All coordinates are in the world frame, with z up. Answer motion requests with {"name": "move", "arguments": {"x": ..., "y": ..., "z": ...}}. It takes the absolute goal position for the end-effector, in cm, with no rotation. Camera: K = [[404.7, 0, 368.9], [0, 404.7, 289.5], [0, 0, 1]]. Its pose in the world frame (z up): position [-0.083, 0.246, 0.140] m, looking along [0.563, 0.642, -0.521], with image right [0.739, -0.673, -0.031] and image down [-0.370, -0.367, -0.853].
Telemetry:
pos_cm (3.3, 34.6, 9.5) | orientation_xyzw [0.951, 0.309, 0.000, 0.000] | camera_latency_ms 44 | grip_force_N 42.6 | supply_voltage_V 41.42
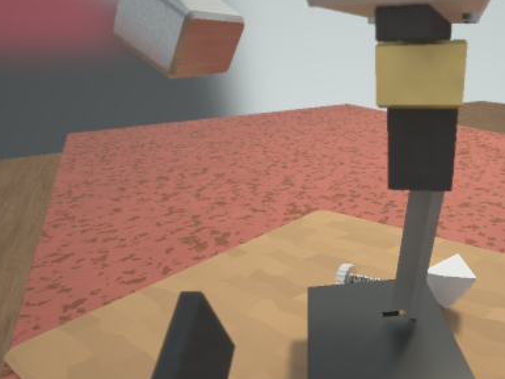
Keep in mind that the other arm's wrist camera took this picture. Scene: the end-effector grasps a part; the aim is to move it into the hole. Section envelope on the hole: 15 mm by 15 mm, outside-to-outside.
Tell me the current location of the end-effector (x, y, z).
(3.3, 34.6, 9.5)
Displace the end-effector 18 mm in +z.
{"name": "move", "arguments": {"x": 3.3, "y": 34.6, "z": 11.3}}
